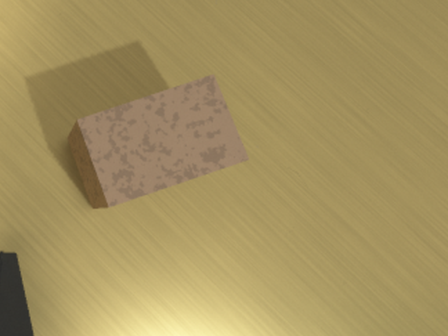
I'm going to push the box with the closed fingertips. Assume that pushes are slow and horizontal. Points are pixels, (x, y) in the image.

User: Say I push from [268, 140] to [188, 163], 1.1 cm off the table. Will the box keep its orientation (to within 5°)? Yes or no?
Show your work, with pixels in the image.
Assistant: In the image, it goes mostly left.
The center of mass is at [147, 147]. Projected to the push's height, it's at [141, 150].
The push's line passes below the center of mass.
Pushing left, below the center of mass, turns it clockwise.
Answer: No
